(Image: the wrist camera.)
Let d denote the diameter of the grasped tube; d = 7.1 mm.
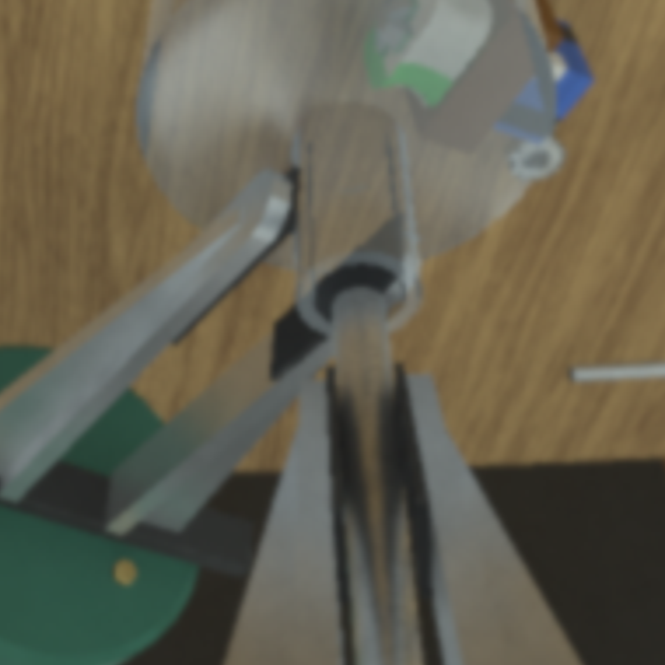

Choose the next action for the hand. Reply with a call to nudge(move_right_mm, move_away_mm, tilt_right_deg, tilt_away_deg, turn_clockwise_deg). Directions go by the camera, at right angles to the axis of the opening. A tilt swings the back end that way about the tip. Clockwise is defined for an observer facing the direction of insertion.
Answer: nudge(0.1, -1.6, 0, 0, 0)

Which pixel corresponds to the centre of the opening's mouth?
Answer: (359, 296)

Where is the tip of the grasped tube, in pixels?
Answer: (359, 306)

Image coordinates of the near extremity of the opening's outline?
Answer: (356, 263)

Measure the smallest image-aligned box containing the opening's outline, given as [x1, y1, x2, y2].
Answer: [311, 263, 405, 329]

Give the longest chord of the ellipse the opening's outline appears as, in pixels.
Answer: 94

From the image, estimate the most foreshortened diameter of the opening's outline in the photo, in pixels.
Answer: 65

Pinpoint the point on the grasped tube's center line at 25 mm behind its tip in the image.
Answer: (370, 457)

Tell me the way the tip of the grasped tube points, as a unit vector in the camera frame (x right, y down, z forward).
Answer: [-0.14, -0.70, 0.70]

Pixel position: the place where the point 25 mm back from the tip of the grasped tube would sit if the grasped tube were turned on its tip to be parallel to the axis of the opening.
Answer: (370, 457)

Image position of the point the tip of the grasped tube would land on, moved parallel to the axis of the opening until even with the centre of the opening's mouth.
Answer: (359, 305)

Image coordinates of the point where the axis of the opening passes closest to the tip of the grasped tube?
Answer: (359, 297)
